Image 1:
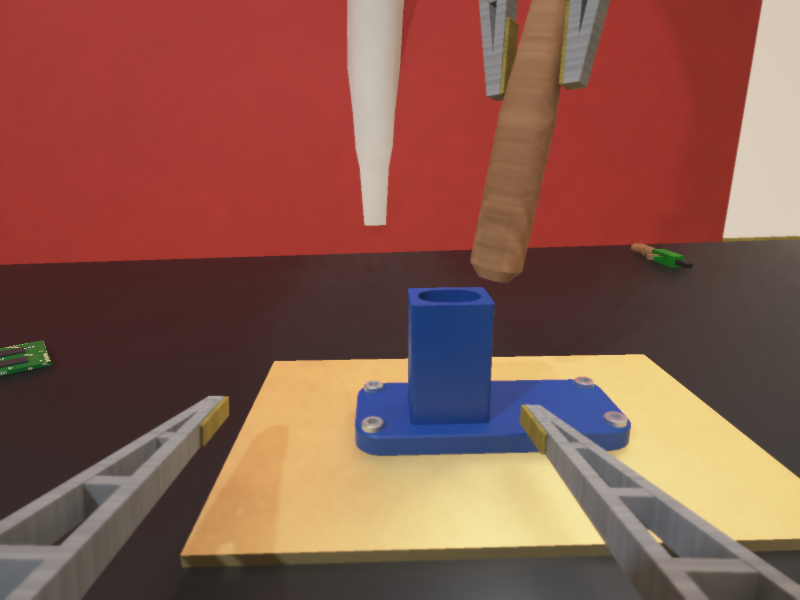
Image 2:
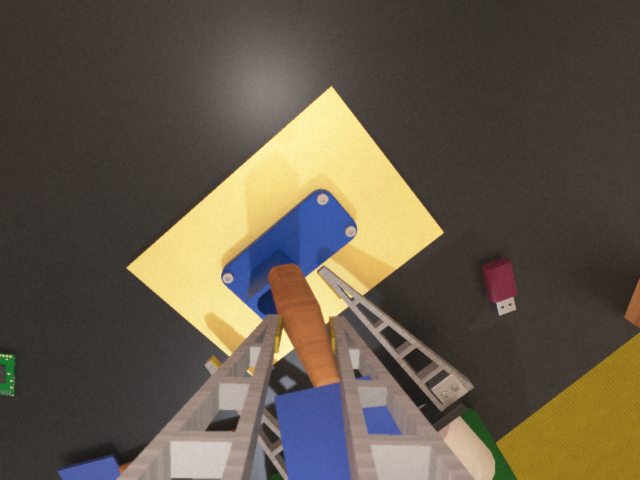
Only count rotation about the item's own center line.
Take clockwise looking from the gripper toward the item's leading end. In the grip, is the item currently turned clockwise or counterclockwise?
Counterclockwise
